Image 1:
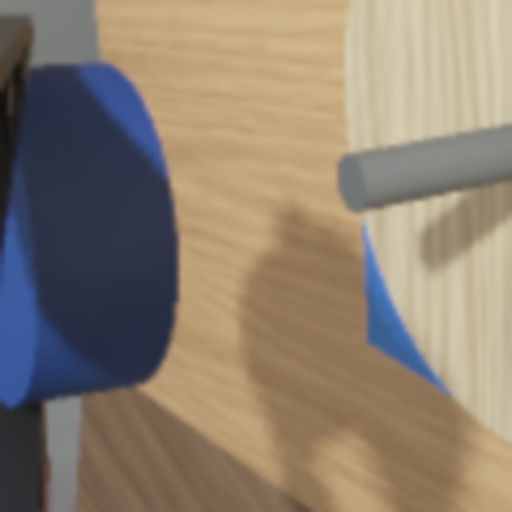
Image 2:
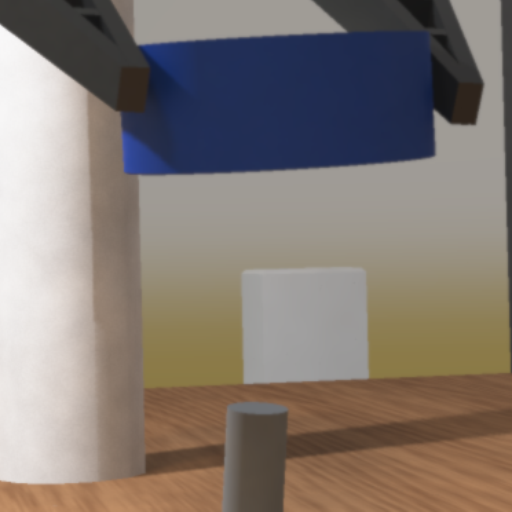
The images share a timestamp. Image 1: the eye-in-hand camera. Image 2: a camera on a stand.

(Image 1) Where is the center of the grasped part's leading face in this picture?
(112, 224)

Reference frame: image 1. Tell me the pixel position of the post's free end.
(351, 183)

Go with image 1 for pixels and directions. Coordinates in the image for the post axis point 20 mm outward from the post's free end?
(247, 202)

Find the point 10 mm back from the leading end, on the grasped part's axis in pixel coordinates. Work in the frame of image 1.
(54, 231)

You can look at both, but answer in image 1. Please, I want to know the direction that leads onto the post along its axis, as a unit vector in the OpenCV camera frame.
[0.94, -0.11, 0.33]

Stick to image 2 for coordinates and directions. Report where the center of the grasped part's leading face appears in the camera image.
(280, 164)

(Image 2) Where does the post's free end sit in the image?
(257, 408)

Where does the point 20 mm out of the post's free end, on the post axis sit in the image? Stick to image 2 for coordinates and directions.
(263, 295)

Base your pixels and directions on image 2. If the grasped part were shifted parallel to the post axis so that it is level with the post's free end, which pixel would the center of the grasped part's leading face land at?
(268, 410)

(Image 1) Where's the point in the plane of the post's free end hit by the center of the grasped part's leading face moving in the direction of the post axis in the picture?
(343, 183)

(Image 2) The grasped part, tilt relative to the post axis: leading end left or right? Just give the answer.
Right

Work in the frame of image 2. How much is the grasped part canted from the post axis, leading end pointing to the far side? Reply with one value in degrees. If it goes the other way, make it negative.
-1

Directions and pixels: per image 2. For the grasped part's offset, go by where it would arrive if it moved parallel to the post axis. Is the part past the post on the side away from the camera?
No

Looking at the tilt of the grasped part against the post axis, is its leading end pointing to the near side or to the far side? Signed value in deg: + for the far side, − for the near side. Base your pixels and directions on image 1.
6

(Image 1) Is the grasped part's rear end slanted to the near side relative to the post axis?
Yes
